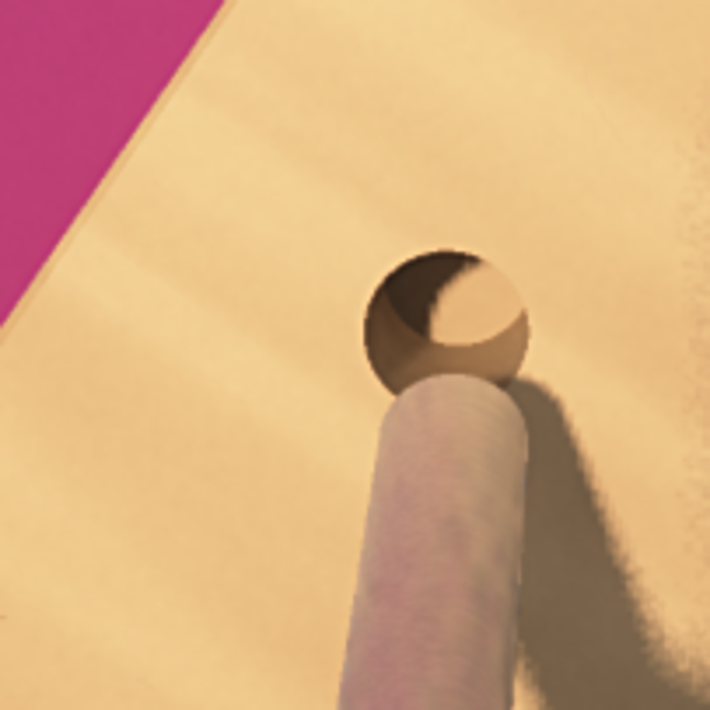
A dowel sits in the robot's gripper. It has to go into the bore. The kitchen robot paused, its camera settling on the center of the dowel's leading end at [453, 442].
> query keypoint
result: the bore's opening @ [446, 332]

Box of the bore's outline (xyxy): [363, 250, 529, 413]
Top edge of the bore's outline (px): [445, 250]
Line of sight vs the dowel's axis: 27°
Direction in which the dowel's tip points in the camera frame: [-0.05, -0.28, 0.96]
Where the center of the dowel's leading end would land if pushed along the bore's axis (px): [462, 389]
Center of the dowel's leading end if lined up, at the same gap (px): [436, 380]
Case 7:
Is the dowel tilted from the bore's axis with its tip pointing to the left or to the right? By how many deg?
0°
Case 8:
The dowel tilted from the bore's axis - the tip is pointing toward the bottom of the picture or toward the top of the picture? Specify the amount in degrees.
Up, 12°
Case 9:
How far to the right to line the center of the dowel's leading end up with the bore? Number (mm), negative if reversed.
-0.7
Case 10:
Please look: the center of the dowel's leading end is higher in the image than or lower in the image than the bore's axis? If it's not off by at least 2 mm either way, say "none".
Lower
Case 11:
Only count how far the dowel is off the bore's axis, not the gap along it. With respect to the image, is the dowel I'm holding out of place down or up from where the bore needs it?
down
